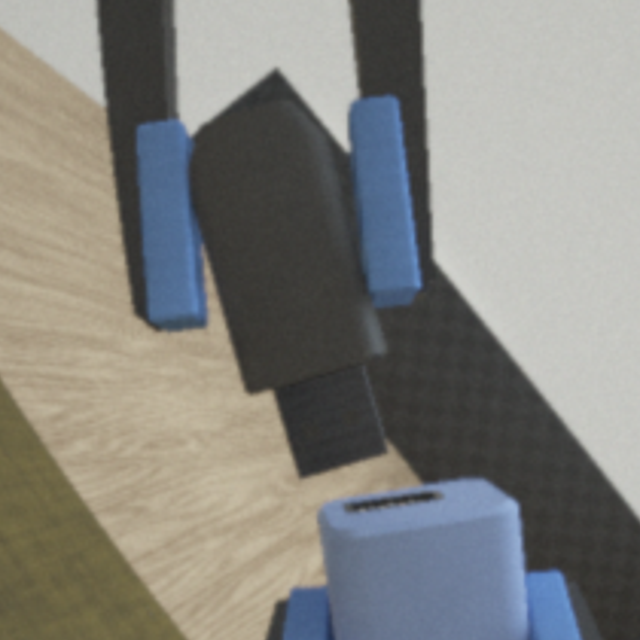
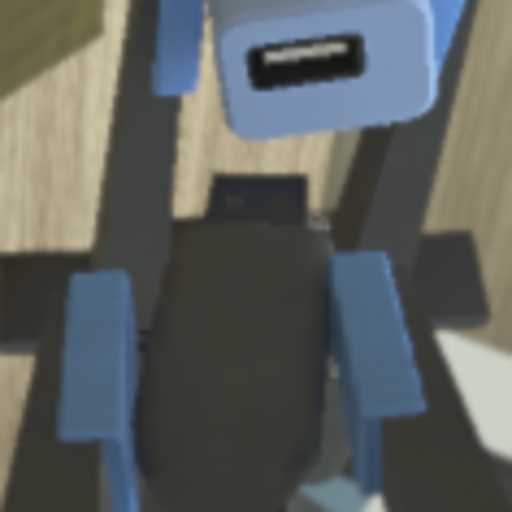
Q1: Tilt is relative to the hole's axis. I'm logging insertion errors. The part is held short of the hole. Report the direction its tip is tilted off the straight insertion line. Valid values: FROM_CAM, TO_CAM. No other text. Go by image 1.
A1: TO_CAM
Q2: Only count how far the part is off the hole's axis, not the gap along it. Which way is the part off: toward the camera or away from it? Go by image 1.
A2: Toward the camera, 12 mm.
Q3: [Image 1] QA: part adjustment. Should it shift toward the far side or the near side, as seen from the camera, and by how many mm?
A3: Far side, 12 mm
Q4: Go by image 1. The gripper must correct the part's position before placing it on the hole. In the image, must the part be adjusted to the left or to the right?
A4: To the right
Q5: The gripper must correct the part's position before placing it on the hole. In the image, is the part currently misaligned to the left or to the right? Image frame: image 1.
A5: To the left
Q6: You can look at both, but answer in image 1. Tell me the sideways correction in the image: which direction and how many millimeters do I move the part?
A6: Right, 6 mm
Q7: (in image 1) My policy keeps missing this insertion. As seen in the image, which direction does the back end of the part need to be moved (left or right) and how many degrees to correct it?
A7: Right, 10 degrees
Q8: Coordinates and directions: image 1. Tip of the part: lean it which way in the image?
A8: Left
